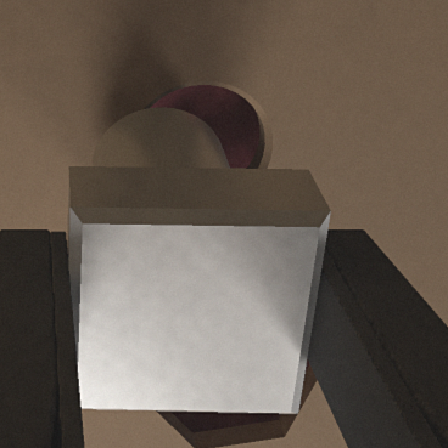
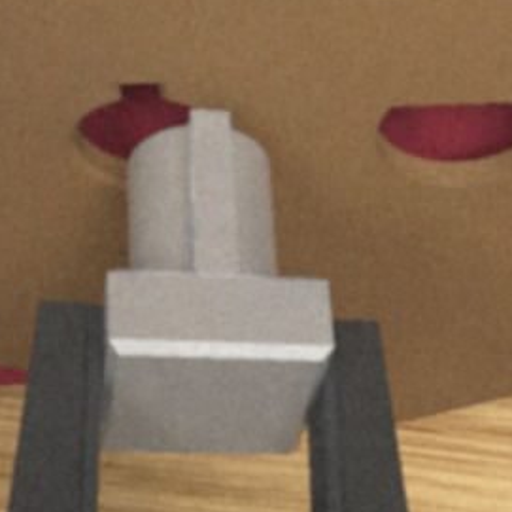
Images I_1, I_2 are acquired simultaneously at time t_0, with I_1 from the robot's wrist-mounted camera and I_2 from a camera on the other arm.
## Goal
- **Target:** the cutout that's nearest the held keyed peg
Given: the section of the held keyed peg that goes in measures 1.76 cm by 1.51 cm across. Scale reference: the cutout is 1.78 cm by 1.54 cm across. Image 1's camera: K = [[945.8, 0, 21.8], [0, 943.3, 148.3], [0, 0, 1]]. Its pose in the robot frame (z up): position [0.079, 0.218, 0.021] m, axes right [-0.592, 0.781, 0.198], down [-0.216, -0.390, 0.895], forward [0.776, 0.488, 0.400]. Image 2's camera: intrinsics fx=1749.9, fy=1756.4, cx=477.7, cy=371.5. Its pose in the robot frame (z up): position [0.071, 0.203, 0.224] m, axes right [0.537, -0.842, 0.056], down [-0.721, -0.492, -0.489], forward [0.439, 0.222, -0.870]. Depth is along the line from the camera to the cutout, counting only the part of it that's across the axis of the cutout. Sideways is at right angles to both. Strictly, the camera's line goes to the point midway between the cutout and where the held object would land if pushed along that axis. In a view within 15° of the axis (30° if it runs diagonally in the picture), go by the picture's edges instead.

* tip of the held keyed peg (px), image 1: [157, 168]
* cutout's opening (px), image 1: [200, 149]
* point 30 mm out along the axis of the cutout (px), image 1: [257, 289]
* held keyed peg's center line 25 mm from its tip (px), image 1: [185, 293]
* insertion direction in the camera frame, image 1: [0.01, -0.41, 0.91]
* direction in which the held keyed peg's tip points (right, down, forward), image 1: [0.03, -0.43, 0.90]
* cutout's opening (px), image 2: [148, 146]
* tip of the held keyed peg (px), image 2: [198, 169]
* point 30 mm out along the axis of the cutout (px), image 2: [147, 390]
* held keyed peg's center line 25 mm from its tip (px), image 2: [208, 369]
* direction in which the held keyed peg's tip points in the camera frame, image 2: [-0.12, -0.86, 0.50]
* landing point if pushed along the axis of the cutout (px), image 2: [198, 145]
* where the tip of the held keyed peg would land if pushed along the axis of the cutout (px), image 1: [154, 156]

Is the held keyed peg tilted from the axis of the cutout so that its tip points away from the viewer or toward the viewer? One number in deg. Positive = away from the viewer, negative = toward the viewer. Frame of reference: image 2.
1

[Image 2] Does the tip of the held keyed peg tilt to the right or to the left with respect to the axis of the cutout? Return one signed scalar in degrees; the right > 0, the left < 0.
-2

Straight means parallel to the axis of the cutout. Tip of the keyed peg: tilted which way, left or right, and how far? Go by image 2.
2° to the left

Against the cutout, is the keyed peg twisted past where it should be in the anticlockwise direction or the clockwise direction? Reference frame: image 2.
clockwise

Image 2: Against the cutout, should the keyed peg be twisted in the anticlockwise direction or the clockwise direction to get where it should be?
anticlockwise

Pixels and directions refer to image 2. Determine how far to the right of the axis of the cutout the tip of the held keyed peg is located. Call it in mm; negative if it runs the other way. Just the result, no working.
5

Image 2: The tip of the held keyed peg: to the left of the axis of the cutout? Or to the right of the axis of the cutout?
right

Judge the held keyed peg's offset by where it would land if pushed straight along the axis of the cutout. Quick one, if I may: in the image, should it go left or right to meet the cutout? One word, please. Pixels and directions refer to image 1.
right

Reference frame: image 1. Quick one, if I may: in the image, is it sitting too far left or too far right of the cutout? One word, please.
left
